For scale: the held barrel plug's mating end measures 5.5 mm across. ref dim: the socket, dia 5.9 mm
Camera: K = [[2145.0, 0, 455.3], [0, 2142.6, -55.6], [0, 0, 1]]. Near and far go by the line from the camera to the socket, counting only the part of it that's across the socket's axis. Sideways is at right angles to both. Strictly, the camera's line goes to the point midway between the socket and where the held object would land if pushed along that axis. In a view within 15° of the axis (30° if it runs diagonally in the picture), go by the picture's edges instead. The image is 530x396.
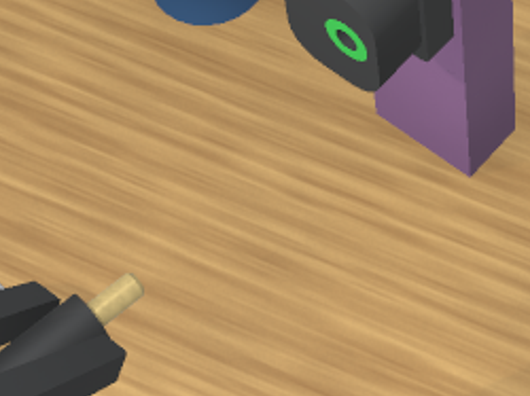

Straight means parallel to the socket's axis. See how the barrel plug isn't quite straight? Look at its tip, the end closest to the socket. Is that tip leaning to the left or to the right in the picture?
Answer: Right
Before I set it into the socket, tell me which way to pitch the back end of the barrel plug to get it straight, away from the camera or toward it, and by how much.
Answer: Toward the camera by 7°
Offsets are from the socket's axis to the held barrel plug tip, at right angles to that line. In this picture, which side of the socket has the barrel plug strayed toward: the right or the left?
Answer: It has strayed toward the right.
